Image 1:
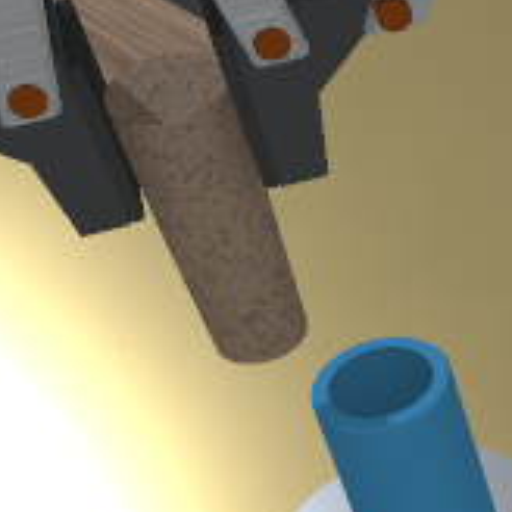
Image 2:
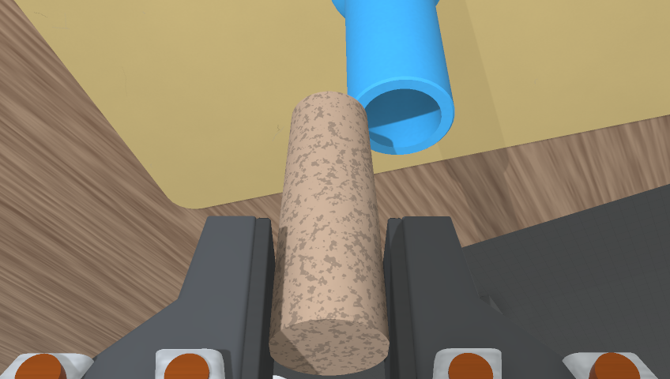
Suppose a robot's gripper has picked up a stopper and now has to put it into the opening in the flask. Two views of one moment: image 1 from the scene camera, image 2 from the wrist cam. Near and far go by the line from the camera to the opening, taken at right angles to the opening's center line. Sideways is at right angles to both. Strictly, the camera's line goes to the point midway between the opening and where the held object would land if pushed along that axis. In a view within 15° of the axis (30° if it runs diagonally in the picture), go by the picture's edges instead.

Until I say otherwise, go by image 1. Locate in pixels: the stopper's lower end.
(261, 333)

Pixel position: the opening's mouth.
(380, 381)

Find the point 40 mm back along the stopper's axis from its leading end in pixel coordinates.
(171, 102)

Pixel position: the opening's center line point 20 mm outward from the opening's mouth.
(344, 275)

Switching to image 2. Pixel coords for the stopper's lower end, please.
(329, 120)

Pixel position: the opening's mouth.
(401, 119)

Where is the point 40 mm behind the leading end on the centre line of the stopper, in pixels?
(329, 333)

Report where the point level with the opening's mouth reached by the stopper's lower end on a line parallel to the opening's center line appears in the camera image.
(329, 88)

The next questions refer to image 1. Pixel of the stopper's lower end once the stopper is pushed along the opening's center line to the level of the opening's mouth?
(278, 375)

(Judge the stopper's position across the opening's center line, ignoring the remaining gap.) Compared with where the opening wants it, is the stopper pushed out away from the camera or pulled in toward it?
Pushed out

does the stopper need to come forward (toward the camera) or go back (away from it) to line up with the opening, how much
forward, 8.2 mm

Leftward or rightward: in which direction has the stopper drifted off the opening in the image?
Leftward

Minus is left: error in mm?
-13.0 mm

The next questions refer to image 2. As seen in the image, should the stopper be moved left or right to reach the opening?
Right

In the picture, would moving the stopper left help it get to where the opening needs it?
No
